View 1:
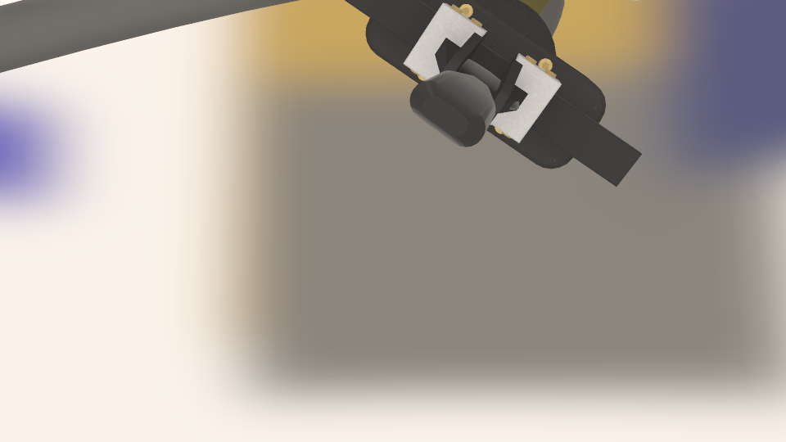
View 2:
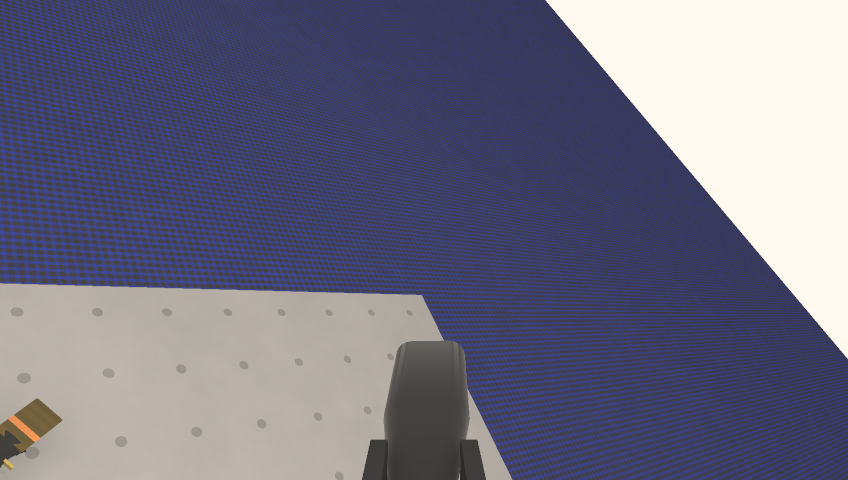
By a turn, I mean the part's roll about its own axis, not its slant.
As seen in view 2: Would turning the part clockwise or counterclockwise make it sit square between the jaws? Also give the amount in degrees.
2° clockwise
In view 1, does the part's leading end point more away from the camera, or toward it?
toward
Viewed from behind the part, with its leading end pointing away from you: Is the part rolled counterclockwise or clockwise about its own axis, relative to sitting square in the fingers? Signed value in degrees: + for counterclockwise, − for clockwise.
2
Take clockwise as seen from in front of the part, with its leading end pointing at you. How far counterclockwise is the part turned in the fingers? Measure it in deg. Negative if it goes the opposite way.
-2
